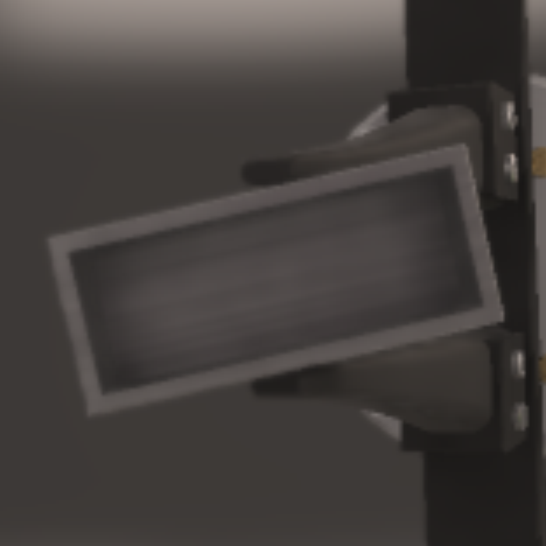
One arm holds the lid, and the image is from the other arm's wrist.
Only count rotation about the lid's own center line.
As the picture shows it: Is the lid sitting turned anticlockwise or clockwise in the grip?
anticlockwise
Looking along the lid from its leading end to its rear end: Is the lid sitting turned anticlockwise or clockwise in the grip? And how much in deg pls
10 degrees anticlockwise
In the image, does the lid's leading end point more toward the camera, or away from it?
toward
